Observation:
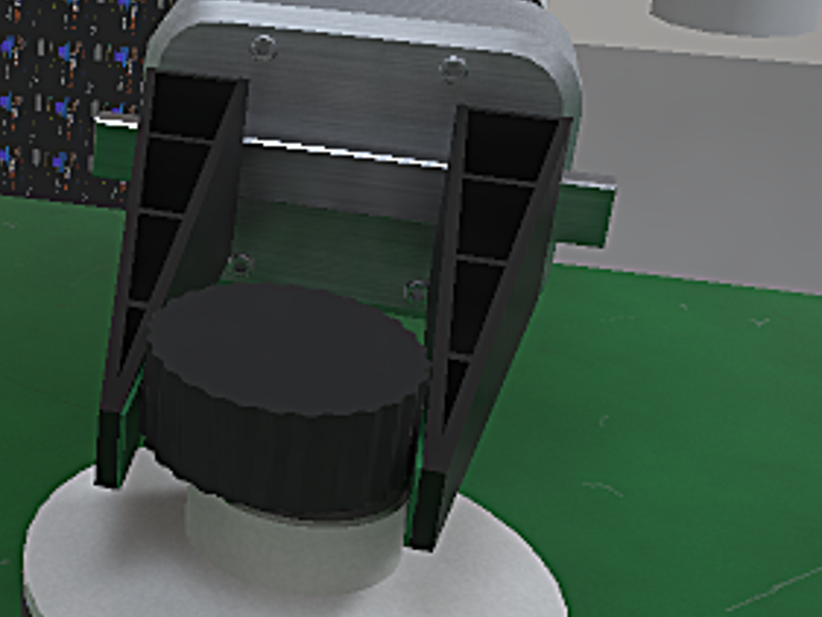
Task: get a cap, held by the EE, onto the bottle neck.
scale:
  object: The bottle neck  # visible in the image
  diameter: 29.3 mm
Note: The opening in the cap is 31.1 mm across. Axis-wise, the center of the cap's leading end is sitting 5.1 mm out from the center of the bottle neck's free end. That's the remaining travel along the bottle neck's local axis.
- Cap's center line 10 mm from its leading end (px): (283, 369)
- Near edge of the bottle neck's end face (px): (294, 519)
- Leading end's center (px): (275, 435)

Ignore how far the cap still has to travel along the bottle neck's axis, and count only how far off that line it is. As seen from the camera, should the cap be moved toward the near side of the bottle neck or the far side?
far
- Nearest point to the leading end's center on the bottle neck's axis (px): (303, 431)
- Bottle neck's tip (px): (300, 464)

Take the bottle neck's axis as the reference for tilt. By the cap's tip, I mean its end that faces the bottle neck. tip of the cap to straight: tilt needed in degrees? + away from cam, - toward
-3°

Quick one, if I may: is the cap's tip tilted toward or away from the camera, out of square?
Away

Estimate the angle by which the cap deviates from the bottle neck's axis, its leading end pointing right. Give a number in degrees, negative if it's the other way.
-1
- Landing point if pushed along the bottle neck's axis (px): (271, 468)
